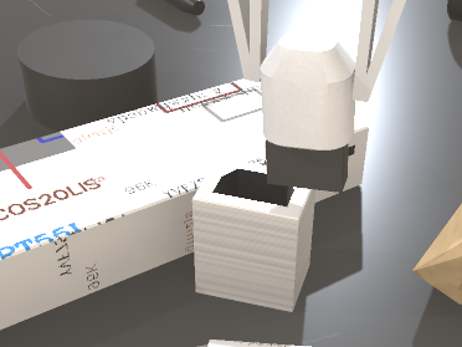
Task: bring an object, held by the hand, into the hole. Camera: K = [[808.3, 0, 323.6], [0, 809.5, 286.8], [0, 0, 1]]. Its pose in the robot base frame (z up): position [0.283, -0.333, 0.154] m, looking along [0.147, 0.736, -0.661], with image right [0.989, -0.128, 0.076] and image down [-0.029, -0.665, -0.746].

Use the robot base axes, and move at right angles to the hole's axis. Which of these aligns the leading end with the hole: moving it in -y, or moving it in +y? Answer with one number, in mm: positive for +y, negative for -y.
4.1

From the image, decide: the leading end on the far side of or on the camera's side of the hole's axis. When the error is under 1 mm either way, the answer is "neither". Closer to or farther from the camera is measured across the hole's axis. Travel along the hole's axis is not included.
Camera's side

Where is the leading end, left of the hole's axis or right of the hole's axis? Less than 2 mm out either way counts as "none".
Right

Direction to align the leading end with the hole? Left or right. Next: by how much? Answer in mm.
Left, 14.2 mm

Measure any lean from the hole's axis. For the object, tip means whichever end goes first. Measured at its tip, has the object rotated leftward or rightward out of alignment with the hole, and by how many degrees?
Rightward, 4°

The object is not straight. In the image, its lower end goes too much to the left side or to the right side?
right

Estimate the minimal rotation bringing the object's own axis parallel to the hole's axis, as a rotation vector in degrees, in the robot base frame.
[3, 4, 0]

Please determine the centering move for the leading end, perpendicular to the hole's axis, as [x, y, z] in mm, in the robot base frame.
[-13.8, 4.1, 0.0]

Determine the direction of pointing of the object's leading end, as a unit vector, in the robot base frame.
[0.07, -0.05, -1.00]

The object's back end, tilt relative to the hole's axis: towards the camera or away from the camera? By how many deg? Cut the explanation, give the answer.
Away, 2°

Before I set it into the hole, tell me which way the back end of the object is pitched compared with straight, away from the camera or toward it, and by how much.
Away from the camera by 2°

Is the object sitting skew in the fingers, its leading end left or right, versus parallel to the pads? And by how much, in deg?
Right, 5°

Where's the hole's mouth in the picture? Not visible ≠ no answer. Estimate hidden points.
[256, 186]

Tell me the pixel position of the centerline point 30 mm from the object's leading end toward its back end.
[308, 69]

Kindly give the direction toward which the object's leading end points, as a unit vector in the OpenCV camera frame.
[0.00, 0.77, 0.64]

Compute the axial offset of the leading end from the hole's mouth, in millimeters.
5.8 mm

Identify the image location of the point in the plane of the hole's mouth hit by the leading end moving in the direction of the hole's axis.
[308, 194]

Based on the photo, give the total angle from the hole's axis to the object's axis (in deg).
5°
